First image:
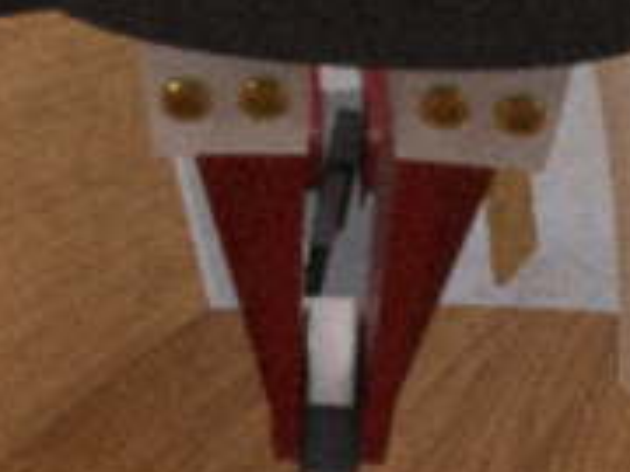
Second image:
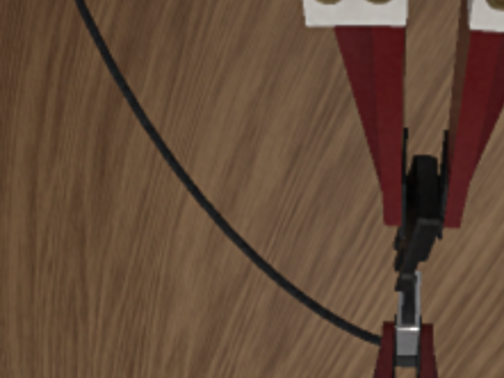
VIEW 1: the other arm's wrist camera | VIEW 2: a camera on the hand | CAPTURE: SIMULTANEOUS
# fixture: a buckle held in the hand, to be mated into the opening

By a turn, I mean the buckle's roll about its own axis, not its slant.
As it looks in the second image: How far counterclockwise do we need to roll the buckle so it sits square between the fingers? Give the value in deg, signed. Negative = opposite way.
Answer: -4

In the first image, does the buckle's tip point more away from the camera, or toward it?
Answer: Toward
